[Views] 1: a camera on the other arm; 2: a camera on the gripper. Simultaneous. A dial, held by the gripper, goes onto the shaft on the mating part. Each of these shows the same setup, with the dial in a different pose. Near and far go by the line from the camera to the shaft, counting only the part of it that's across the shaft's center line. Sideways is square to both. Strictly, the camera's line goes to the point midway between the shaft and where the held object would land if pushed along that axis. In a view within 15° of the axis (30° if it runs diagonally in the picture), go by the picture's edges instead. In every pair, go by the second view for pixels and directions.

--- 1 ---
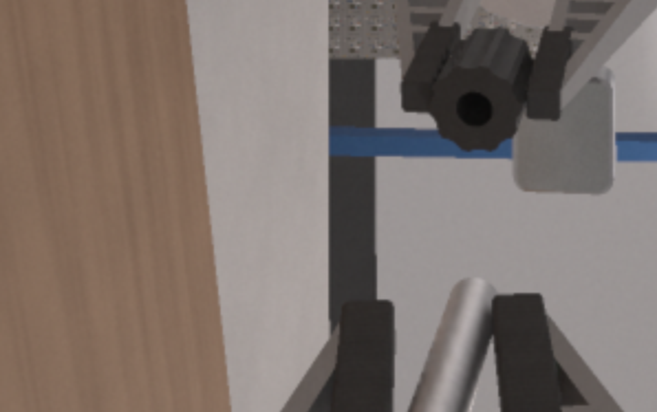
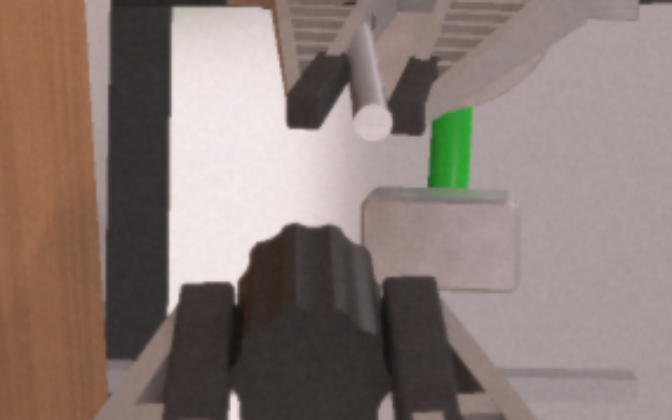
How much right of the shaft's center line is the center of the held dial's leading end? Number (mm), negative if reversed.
-12.3

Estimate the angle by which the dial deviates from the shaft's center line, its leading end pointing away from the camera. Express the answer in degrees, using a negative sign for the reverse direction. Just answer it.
0.0

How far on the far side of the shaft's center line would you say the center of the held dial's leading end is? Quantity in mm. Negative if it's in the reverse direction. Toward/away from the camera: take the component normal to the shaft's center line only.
-2.4
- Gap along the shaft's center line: 65.1 mm

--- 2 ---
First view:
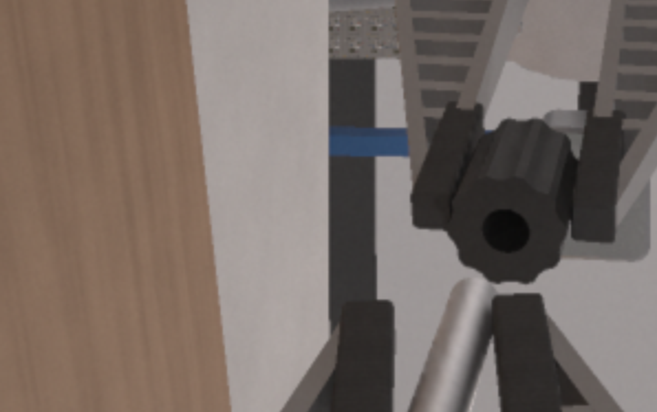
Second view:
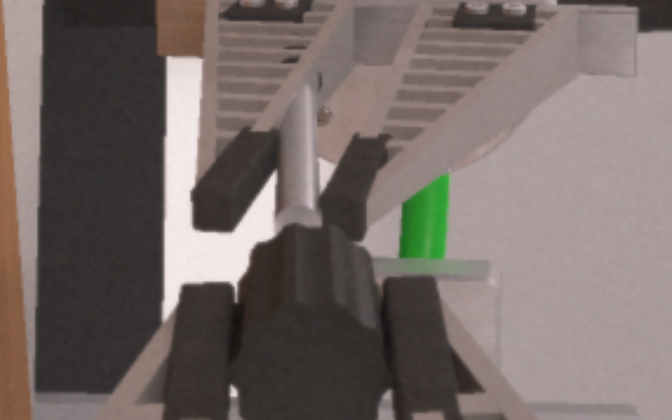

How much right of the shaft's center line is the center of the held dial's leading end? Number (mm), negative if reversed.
1.4

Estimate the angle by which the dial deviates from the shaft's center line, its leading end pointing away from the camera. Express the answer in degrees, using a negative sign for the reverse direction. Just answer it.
1.1

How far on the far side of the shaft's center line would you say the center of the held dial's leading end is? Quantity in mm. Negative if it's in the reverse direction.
0.5
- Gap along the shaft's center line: 17.8 mm

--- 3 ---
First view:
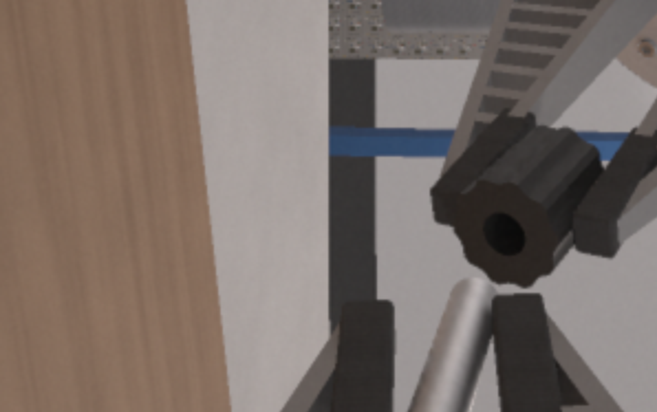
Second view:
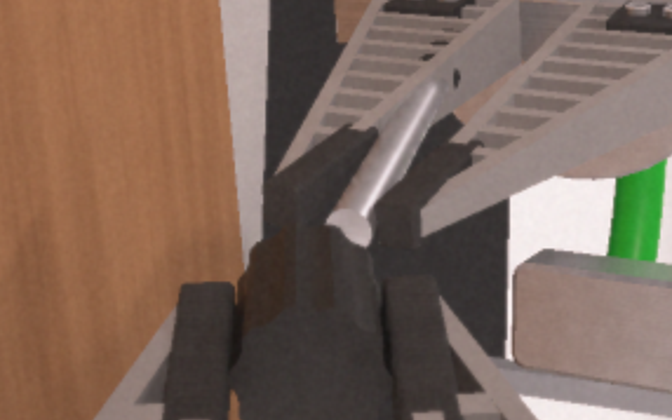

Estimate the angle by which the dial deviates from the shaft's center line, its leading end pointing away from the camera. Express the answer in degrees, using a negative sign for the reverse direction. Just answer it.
8.9

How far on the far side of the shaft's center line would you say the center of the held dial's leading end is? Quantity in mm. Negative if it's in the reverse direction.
-2.3
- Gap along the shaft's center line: 21.8 mm
